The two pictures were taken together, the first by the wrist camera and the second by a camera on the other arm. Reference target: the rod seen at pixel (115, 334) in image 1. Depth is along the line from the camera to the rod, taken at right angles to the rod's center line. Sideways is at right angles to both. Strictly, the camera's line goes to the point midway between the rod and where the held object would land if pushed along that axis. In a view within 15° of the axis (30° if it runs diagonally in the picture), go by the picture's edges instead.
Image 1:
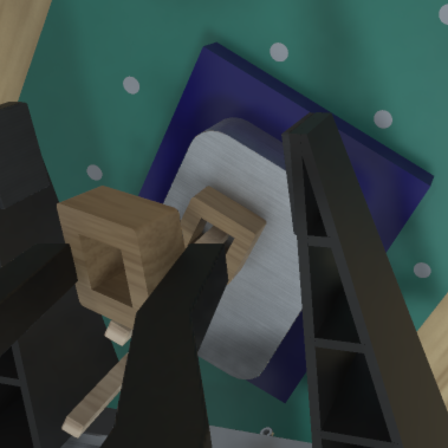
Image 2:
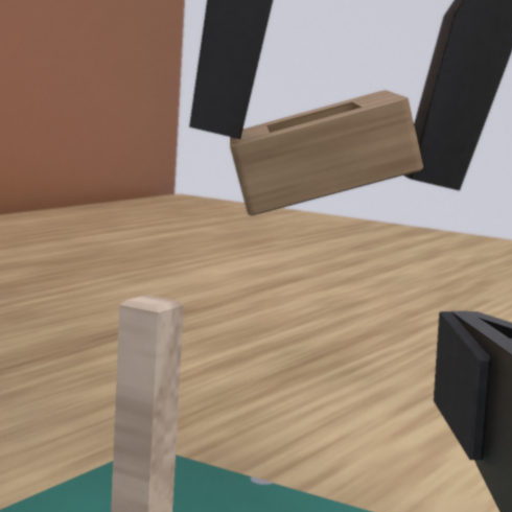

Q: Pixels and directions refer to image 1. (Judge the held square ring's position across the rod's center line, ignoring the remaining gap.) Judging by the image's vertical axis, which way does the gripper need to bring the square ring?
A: Down
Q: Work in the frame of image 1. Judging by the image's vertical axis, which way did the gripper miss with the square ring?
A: Up
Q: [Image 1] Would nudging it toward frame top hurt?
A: Yes
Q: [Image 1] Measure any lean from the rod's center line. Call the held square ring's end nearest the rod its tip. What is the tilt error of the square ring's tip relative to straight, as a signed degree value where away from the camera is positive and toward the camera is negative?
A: -15°
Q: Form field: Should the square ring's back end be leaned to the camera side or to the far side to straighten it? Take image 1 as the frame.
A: The back end should be leaned 15° to the camera side.
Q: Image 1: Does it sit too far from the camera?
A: No.
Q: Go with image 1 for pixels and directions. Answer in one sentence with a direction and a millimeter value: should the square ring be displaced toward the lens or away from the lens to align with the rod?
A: It should be displaced 43.4 mm away from the lens.
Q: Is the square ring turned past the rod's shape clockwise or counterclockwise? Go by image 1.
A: counterclockwise
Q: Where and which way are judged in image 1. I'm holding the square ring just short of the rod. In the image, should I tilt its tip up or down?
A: Up
